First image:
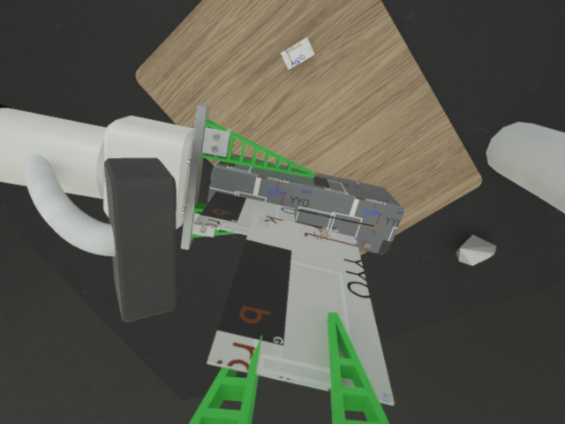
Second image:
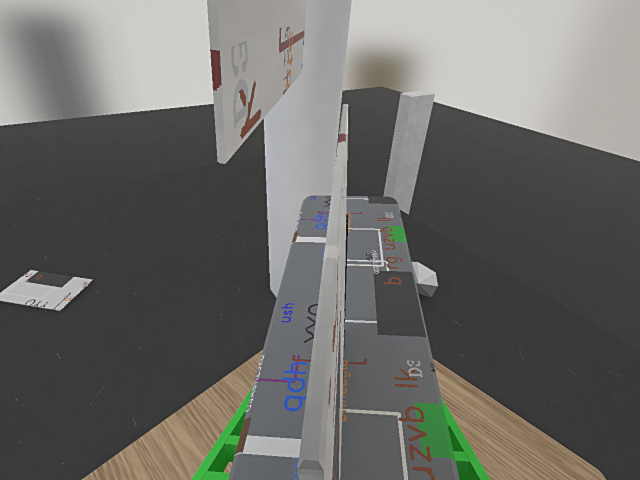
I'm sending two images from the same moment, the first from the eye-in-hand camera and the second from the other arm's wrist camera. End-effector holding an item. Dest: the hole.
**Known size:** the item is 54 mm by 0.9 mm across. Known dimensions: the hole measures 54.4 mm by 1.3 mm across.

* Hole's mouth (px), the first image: [336, 218]
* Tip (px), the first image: [305, 225]
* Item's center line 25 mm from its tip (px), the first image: [304, 254]
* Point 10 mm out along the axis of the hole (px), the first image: [338, 224]
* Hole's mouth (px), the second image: [345, 257]
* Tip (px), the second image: [275, 102]
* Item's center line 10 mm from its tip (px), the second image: [277, 34]
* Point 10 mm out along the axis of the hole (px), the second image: [345, 229]
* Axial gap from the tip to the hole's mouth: 51 mm
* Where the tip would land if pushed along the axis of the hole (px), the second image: [294, 320]
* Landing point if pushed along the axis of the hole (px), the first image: [302, 193]
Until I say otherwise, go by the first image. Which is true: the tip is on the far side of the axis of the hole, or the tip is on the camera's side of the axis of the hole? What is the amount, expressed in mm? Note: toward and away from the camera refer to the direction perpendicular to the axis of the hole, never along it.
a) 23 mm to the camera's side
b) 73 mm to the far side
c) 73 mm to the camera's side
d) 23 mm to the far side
a
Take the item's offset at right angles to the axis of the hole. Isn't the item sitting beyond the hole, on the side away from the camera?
No
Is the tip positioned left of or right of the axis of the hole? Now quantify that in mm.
19 mm left
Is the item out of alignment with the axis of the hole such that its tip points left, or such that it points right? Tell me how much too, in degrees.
4.7° right
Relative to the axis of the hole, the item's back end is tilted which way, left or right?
Left
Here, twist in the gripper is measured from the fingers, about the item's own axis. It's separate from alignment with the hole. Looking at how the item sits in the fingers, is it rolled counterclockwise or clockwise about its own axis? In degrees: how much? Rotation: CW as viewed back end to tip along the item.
13.0° clockwise
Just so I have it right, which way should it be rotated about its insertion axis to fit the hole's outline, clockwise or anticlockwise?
Anticlockwise
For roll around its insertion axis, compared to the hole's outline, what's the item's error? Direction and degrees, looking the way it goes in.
Clockwise 1.5°
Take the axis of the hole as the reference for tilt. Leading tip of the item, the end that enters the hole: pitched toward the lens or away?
Toward the lens
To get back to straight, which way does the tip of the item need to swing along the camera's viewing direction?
Away from the camera
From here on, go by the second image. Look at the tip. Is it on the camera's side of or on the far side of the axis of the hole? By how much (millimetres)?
26 mm to the camera's side
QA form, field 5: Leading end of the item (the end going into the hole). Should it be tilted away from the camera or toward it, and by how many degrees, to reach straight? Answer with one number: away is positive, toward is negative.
-2.2°
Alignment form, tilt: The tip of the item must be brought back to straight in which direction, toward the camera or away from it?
The tip must be brought back 2.2° toward the camera.
